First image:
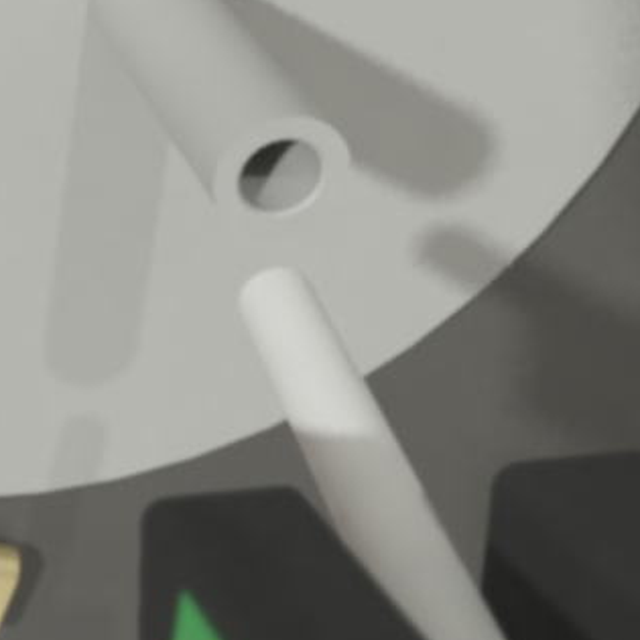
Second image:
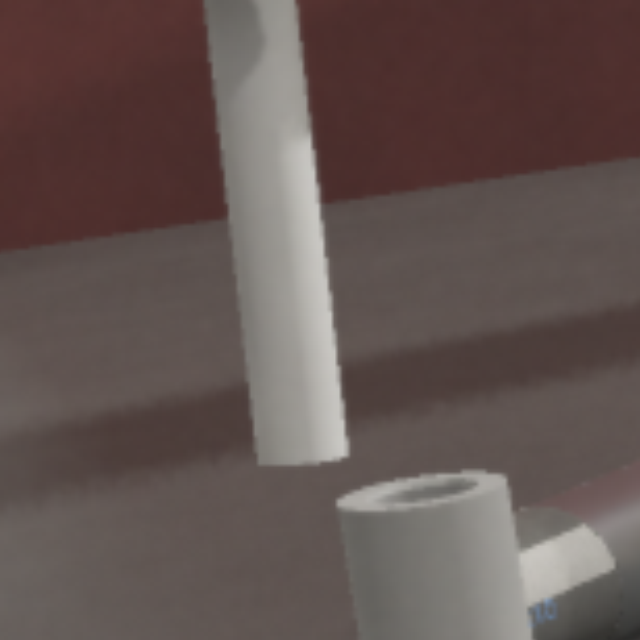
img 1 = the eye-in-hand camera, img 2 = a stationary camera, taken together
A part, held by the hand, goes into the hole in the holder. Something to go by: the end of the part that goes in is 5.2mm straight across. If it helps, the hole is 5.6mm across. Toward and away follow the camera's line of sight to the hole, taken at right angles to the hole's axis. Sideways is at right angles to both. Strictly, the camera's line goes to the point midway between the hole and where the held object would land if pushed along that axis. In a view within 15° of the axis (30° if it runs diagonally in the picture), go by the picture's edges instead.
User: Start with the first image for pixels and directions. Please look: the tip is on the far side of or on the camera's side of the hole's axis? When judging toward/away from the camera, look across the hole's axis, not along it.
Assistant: far side
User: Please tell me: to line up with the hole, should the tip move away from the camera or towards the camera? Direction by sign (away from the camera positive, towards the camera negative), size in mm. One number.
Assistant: -7.1
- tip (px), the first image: (276, 299)
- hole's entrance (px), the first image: (281, 178)
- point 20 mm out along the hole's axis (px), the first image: (405, 339)
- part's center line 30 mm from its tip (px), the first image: (425, 601)
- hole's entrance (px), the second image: (421, 491)
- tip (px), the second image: (302, 459)
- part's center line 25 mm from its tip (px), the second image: (253, 33)
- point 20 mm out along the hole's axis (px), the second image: (363, 142)
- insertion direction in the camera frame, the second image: [0.19, 0.98, 0.10]
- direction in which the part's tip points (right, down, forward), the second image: [0.13, 0.99, 0.05]
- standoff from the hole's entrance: 1.8 mm
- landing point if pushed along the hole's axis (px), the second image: (307, 489)
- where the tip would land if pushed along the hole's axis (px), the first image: (267, 286)
